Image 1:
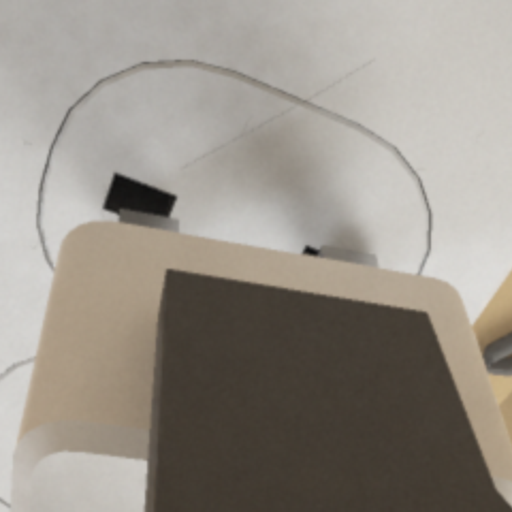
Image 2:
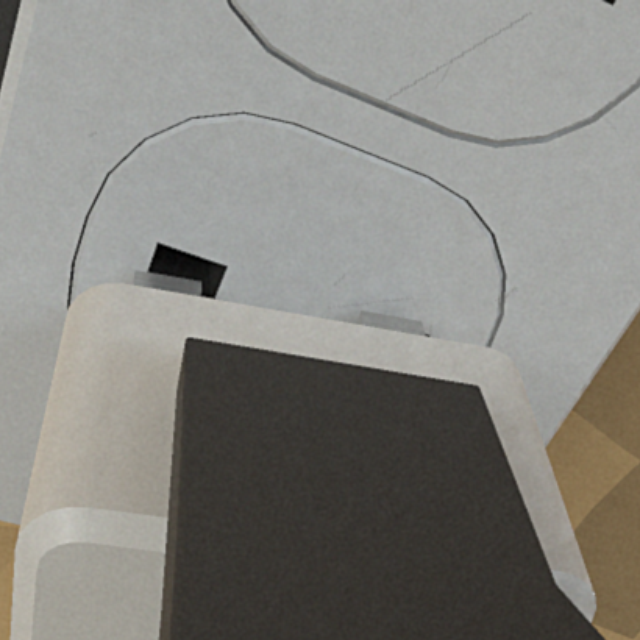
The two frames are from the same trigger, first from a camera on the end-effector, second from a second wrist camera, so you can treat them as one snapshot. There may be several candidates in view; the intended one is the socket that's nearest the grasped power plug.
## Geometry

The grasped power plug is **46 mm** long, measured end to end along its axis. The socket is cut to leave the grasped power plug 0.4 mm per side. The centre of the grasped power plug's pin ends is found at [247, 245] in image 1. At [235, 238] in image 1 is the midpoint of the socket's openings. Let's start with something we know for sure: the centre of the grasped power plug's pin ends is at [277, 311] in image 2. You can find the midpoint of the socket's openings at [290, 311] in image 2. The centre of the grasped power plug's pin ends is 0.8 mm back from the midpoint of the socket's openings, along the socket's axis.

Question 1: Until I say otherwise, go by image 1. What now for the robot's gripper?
Tilt the grasped power plug's back end 2.7 degrees left, pivoting on its leading end. Twist it 10.5 degrees clockwise, as seen from its back end. Shift the grasped power plug 1.4 mm left. Then guide it straight in.
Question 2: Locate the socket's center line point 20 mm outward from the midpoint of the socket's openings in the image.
[229, 349]
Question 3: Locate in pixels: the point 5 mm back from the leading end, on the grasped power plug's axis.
[248, 270]
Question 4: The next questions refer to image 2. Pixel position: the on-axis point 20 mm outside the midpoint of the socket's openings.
[310, 428]
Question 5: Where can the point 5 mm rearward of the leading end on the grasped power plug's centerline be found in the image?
[279, 339]
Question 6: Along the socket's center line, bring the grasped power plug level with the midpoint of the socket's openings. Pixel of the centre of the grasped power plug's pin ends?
[277, 307]
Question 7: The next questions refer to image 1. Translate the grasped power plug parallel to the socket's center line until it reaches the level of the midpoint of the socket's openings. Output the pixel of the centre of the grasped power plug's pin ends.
[247, 242]
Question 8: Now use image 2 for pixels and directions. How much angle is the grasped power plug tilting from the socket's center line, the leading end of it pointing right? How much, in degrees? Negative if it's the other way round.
2.9
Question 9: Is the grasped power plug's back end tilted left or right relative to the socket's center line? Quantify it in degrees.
left, 2.9 degrees
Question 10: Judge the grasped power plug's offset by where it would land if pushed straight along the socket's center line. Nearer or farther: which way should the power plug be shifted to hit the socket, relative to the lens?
Farther
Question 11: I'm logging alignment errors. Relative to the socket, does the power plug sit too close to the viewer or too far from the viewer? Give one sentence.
It sits too close to the viewer.
